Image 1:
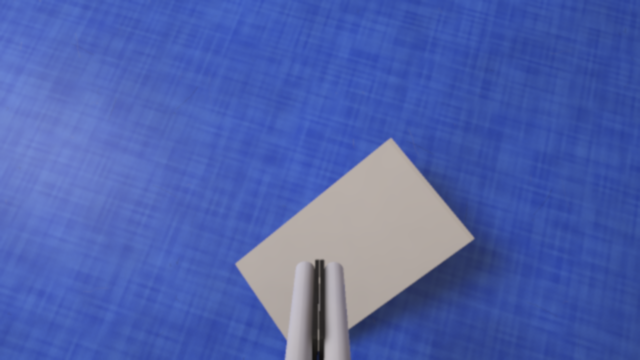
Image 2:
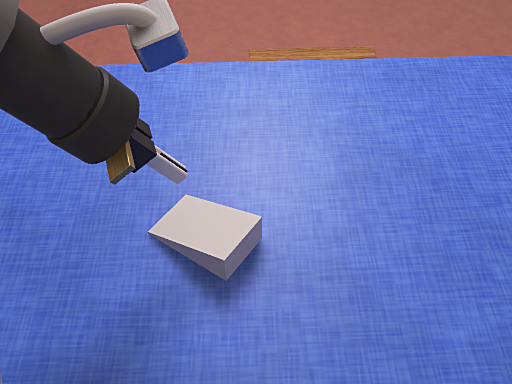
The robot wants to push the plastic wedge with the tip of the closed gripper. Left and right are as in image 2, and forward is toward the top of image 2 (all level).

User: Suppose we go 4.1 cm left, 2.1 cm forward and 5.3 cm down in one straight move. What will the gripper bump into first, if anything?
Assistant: Nothing
